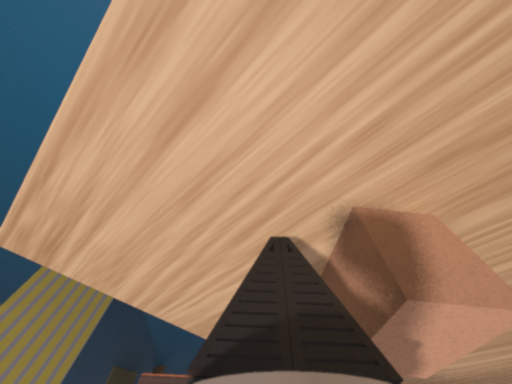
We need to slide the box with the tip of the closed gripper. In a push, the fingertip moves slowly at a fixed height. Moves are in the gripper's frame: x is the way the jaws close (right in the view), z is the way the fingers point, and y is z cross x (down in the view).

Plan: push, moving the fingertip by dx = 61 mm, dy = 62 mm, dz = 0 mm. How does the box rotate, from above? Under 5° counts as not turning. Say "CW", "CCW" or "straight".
CCW

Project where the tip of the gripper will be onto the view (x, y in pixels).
(362, 305)

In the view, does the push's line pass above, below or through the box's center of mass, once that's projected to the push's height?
Below it

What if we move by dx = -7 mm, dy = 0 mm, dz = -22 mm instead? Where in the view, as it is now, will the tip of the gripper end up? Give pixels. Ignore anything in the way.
(267, 276)

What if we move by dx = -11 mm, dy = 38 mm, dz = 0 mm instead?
(258, 281)

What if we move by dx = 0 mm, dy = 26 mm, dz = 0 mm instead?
(276, 270)
